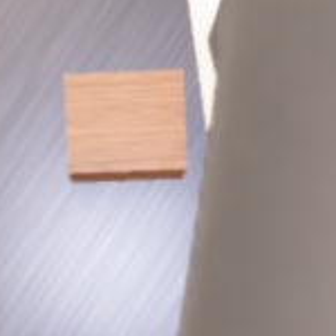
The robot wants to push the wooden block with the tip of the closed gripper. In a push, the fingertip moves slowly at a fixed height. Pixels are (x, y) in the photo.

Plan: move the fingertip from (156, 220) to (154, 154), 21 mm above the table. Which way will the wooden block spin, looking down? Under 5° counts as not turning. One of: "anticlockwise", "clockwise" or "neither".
anticlockwise
